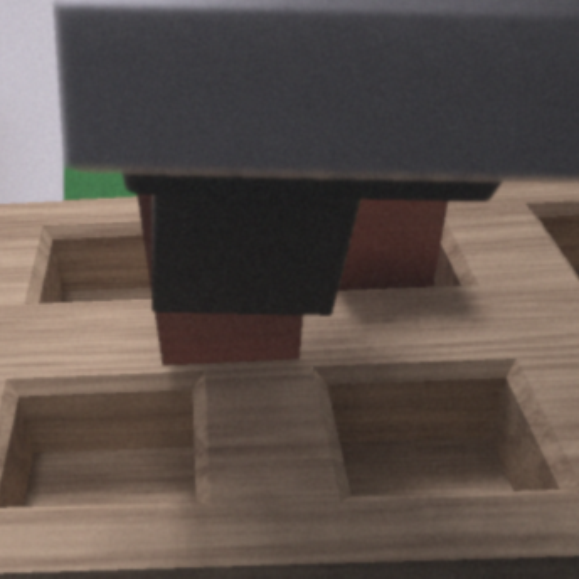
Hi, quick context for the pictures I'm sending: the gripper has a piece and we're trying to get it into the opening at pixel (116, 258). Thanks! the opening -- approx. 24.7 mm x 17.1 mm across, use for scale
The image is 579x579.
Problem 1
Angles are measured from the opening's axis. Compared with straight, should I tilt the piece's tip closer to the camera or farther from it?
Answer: Closer to the camera.
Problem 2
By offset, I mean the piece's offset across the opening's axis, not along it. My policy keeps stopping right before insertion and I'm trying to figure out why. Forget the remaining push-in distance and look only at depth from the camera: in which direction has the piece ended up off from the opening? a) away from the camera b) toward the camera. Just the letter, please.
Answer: b
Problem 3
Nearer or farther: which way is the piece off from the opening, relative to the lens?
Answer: Nearer
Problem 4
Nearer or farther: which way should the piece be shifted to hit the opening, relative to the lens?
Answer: Farther
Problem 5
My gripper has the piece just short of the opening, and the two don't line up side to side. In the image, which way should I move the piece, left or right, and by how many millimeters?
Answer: Left, 16.1 mm
